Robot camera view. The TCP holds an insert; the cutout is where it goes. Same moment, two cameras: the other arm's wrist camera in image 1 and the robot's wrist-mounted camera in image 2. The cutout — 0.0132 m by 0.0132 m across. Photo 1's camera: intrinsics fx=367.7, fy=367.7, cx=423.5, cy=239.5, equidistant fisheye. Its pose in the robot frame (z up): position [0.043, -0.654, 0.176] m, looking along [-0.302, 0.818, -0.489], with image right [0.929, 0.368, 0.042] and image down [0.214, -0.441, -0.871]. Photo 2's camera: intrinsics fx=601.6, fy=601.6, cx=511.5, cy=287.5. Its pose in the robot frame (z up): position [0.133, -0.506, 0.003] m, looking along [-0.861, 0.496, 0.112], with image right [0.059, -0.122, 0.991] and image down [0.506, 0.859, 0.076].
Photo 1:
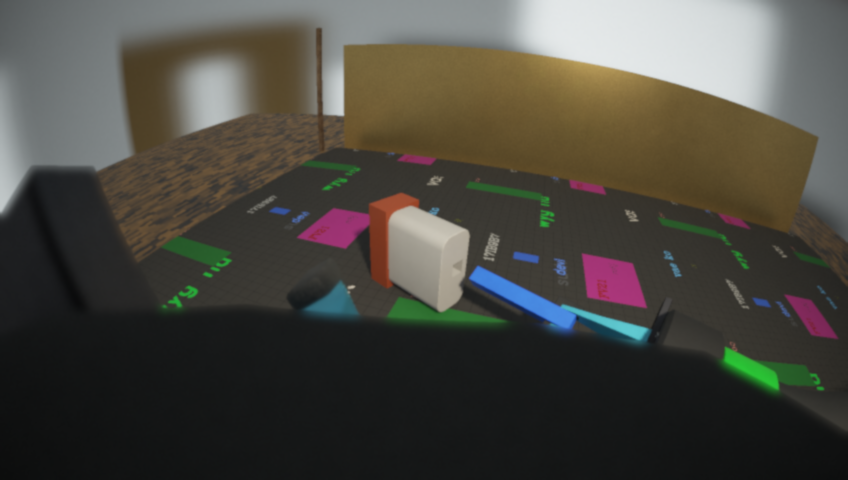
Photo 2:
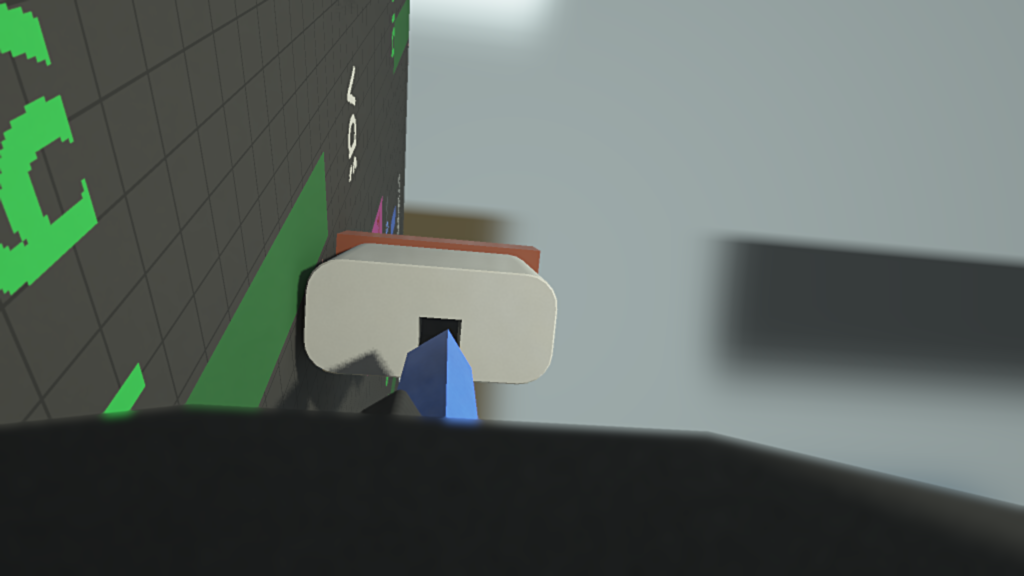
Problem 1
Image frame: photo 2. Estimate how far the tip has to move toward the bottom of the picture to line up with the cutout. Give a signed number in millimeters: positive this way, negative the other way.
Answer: -1.8
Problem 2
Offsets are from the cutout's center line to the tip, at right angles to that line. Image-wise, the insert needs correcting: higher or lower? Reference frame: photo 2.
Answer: Higher
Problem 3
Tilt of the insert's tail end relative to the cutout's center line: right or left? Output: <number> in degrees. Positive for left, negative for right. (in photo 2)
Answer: 0
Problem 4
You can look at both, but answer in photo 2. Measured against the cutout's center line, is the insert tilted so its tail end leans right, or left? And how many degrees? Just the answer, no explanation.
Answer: 0°
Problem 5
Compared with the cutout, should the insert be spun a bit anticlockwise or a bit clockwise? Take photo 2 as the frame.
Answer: clockwise
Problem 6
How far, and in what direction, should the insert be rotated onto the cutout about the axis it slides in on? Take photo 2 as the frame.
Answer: 35 degrees clockwise
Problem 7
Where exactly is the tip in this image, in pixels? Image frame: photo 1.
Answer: (475, 275)
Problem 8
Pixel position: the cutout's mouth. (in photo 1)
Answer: (457, 268)
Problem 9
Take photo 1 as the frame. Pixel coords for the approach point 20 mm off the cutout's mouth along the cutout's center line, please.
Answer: (475, 278)
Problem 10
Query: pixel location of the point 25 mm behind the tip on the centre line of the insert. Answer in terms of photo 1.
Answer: (500, 288)
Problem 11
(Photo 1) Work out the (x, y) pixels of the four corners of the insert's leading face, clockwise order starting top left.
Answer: (477, 265), (481, 273), (473, 285), (469, 278)
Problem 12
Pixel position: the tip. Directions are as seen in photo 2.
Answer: (439, 360)
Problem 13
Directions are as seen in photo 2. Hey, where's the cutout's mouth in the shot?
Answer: (438, 339)
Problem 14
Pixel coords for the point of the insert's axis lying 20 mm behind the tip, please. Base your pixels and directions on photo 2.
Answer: (438, 382)
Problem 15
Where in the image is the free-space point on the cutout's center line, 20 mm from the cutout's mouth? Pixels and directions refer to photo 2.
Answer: (437, 356)
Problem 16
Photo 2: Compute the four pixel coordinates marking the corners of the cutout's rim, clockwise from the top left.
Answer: (418, 316), (461, 319), (458, 361), (415, 358)
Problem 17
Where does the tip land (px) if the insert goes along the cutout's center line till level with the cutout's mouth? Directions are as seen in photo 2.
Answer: (440, 344)
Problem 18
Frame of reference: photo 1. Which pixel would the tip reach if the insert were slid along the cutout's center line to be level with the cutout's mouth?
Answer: (458, 267)
